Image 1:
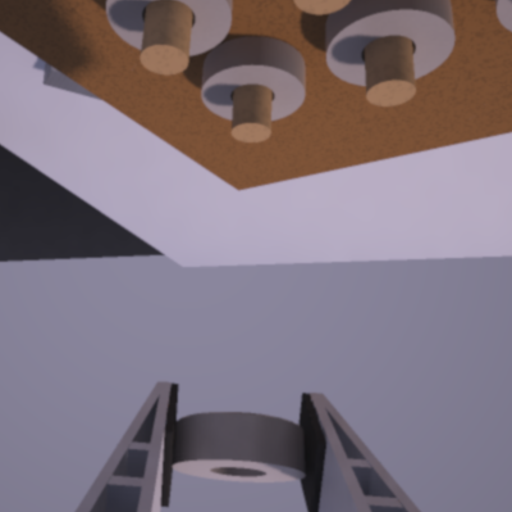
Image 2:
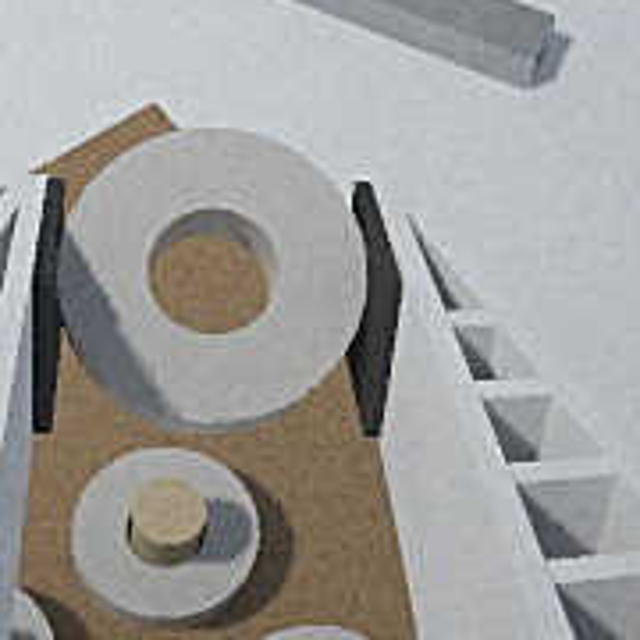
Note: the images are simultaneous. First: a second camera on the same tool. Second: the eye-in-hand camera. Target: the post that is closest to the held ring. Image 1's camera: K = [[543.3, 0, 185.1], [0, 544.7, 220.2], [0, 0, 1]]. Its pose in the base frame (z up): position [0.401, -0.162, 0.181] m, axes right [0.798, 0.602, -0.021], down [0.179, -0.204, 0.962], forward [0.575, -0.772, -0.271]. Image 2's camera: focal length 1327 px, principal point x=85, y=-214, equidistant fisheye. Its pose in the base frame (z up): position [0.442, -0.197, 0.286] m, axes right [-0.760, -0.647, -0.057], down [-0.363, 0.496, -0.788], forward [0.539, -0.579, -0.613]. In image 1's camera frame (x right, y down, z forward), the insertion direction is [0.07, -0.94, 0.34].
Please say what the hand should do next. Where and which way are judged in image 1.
Tilt the held ring's tail end 13° away from the camera, pivoting on its leading end. Then guide it straight on.
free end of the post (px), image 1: x=251, y=133
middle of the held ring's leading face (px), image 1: x=238, y=427
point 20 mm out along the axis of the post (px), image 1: x=247, y=216
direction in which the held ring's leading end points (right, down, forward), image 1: [0.07, -0.84, 0.54]
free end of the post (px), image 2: x=169, y=510
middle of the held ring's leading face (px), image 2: x=206, y=293
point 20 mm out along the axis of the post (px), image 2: x=178, y=459
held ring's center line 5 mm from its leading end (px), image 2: x=211, y=279
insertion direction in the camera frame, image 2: [0.01, 0.74, 0.67]
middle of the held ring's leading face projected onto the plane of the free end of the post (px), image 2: x=170, y=508
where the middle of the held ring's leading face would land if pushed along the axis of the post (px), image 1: x=250, y=133
